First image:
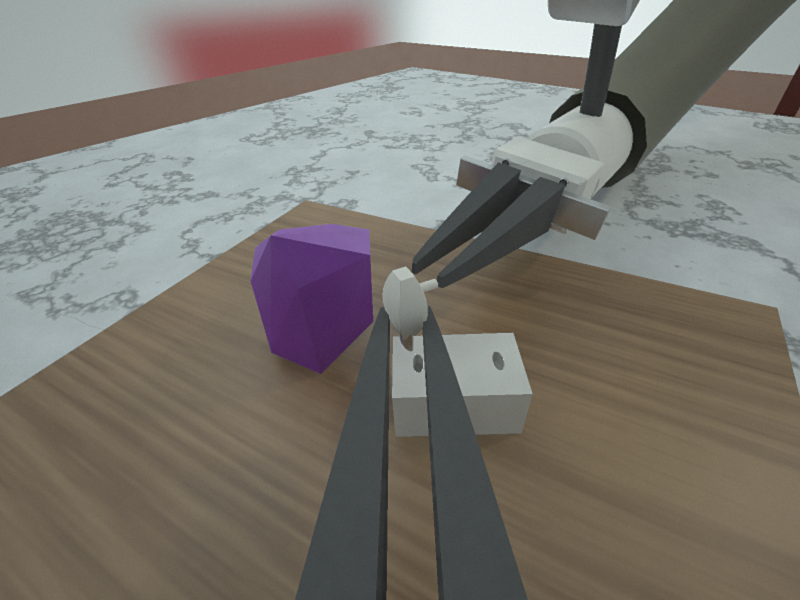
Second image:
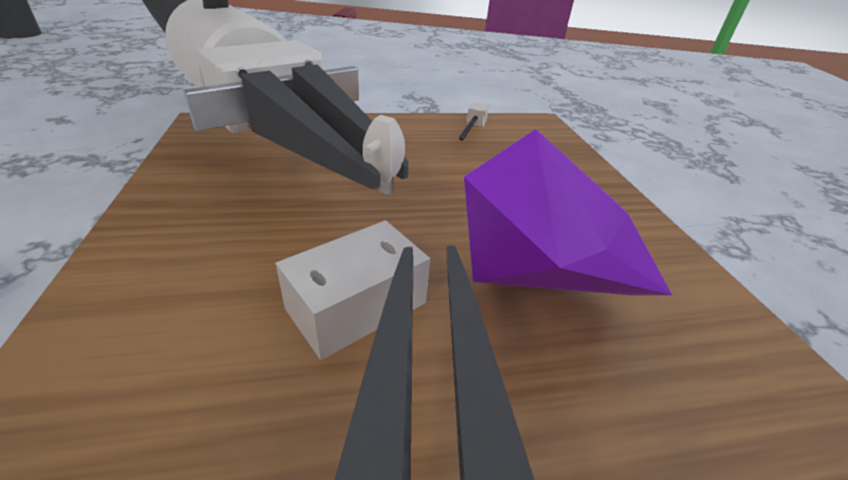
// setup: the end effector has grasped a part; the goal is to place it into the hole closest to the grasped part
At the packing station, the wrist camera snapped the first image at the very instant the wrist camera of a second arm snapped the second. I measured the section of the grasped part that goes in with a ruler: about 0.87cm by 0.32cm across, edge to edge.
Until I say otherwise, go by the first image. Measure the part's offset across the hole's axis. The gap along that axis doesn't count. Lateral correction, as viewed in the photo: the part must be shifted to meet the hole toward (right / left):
Right
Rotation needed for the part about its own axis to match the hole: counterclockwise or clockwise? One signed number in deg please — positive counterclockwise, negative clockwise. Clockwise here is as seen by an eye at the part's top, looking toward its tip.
-25.1
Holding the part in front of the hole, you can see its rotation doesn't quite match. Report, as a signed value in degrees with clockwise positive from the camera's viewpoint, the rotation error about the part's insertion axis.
-25.1 degrees
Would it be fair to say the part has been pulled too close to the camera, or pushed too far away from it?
pulled
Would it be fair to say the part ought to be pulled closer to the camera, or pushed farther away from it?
pushed
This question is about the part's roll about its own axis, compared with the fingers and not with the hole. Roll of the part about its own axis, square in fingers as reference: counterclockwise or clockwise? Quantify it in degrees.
Counterclockwise, 25.1 degrees
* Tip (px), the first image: (406, 343)
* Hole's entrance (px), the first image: (417, 363)
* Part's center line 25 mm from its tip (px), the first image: (403, 285)
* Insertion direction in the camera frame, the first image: [0.04, 0.77, 0.64]
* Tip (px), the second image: (383, 191)
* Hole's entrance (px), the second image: (388, 247)
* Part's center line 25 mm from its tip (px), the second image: (384, 131)
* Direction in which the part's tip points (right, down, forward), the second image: [-0.07, 0.79, 0.62]
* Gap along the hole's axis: 20.7 mm
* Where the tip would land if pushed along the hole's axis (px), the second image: (383, 232)
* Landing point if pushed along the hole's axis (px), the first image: (408, 382)
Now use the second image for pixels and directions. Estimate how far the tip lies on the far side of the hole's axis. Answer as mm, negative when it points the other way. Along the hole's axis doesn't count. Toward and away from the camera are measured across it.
9.8
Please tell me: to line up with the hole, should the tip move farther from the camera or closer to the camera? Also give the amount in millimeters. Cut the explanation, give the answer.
Closer, 9.8 mm
